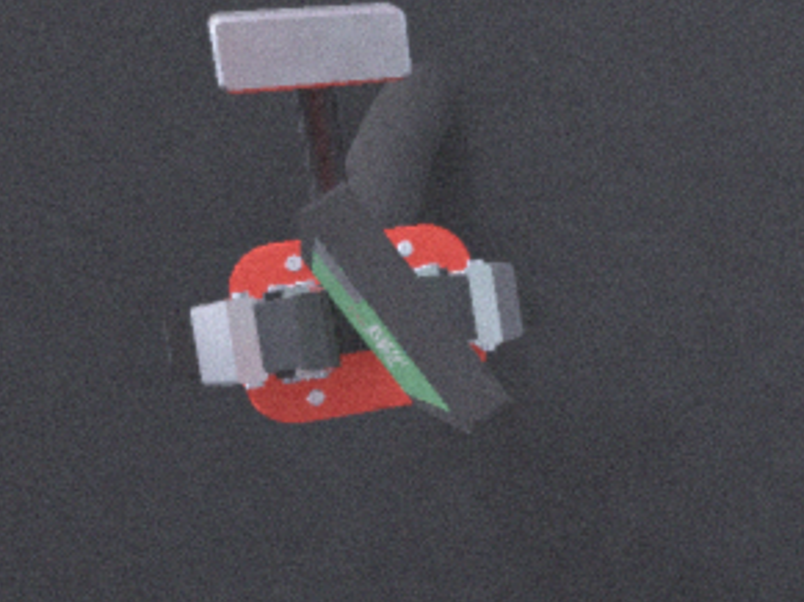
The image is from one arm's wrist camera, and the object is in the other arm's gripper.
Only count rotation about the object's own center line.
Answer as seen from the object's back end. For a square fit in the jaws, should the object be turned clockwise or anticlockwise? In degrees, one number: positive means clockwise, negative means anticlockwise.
-27
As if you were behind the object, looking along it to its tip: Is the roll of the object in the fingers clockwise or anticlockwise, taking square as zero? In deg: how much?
clockwise, 27°
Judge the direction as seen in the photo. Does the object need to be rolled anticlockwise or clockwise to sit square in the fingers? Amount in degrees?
clockwise, 27°
